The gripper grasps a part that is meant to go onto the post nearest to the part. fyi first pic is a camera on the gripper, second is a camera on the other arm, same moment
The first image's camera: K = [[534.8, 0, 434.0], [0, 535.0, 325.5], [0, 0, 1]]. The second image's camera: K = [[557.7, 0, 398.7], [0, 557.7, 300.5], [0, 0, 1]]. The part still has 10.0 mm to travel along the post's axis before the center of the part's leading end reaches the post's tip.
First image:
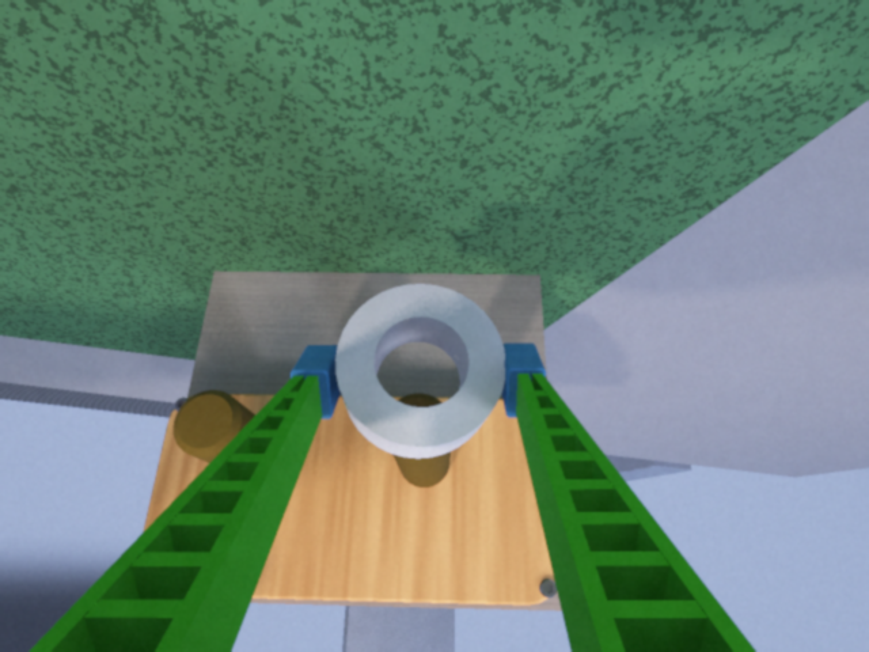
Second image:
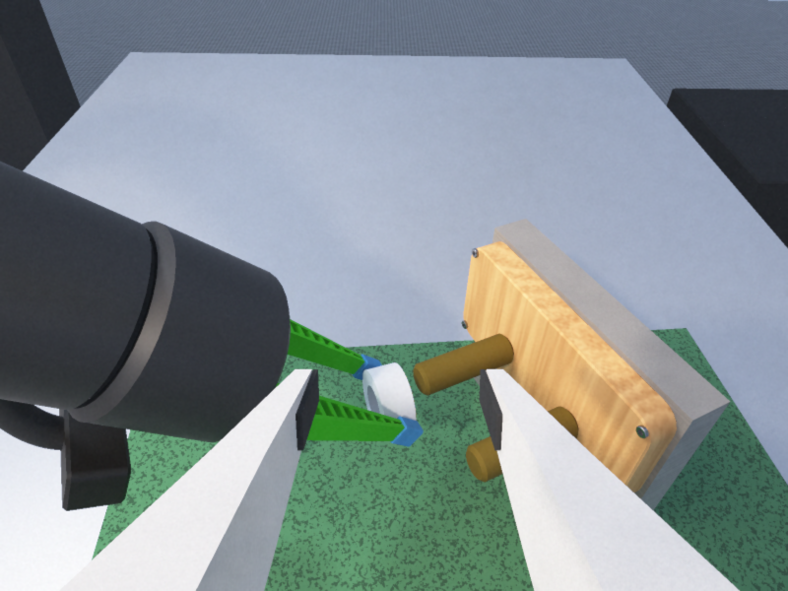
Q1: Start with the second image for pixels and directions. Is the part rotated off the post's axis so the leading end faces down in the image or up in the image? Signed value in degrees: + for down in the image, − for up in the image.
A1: 5

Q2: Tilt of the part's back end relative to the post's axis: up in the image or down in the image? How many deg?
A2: up, 5 degrees

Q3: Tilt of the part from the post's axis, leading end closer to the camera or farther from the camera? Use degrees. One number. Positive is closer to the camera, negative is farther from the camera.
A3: 1

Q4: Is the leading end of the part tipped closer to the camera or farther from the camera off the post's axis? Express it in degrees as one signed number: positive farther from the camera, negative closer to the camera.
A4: -1

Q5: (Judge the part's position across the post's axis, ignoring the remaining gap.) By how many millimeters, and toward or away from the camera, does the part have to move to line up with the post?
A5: 7.9 mm toward the camera.
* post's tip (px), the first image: (417, 424)
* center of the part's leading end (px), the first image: (418, 381)
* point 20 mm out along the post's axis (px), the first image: (414, 405)
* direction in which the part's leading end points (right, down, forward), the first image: [-0.07, 0.37, 0.93]
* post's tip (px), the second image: (419, 380)
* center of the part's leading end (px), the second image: (403, 396)
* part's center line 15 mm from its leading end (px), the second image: (378, 403)
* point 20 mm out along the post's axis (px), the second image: (388, 392)
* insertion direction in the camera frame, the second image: [0.90, -0.29, 0.33]
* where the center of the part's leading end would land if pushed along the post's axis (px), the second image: (418, 390)
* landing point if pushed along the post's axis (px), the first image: (419, 392)

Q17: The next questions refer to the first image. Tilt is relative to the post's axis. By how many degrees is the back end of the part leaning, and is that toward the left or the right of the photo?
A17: 5°, toward the right.

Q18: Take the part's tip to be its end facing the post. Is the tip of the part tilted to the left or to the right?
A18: The tip is tilted to the left.
